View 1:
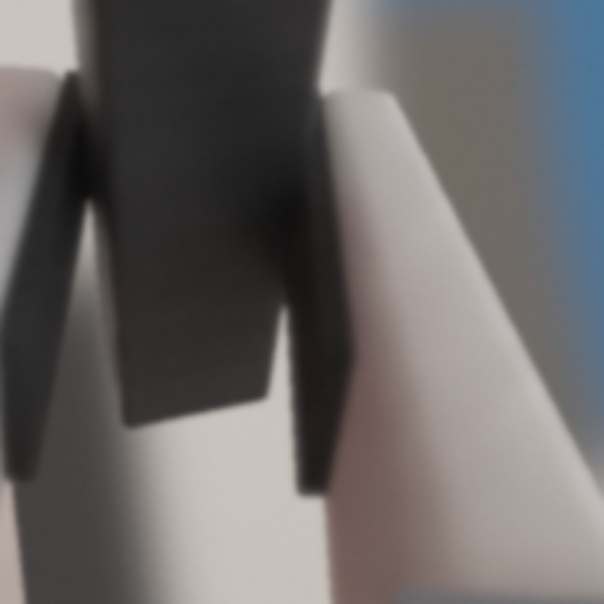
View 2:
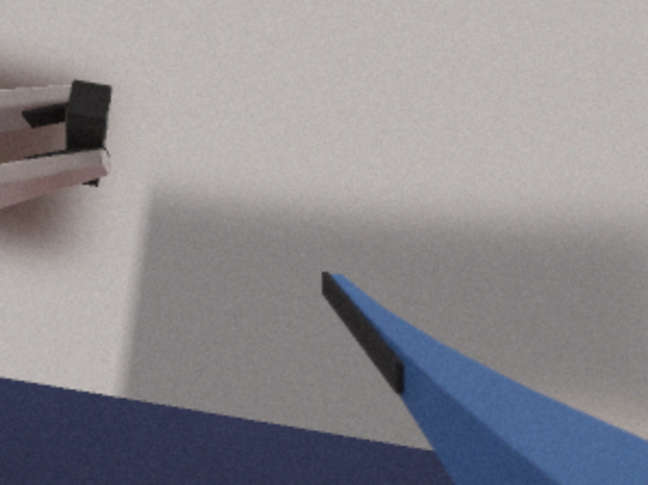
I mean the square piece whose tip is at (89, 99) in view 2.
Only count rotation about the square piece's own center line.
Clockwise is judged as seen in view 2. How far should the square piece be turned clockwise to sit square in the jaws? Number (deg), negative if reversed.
-16
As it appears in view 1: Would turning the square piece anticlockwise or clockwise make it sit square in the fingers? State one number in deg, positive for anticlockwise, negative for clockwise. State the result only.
-16
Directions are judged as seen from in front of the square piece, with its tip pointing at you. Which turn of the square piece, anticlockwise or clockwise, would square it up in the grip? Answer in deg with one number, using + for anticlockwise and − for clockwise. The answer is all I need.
16
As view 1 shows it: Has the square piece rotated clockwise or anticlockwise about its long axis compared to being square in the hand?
anticlockwise
